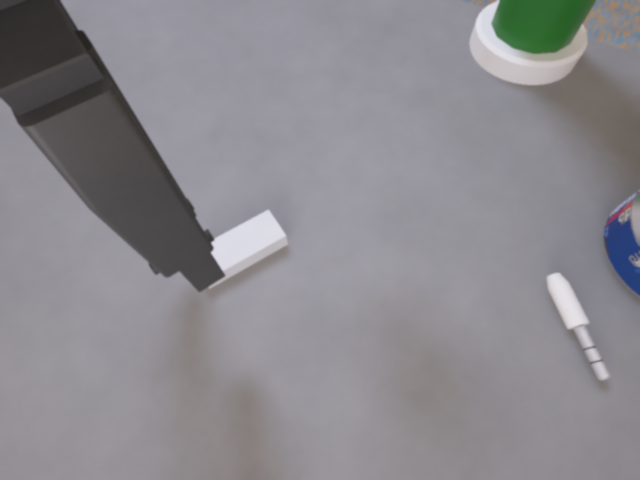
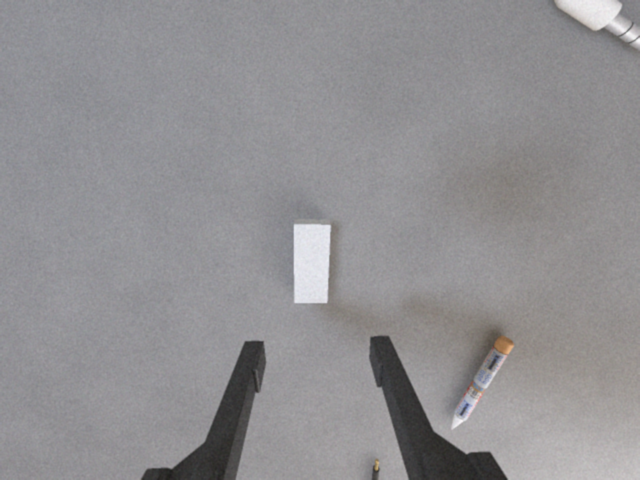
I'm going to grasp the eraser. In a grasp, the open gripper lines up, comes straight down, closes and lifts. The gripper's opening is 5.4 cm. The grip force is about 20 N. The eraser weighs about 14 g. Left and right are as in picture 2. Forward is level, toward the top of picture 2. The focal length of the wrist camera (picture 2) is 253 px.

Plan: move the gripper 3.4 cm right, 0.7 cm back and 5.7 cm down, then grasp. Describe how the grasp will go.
A finger hits the eraser on the way in.

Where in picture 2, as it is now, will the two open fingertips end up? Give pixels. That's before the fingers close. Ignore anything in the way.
(325, 298) and (397, 296)

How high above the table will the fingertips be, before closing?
0.5 cm

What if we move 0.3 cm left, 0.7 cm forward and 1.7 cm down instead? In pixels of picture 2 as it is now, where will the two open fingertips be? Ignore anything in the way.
(263, 319) and (358, 316)

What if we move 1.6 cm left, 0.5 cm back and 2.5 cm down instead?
(246, 327) and (333, 323)

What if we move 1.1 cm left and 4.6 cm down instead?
(261, 300) and (339, 297)

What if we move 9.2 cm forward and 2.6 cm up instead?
(225, 173) and (407, 169)
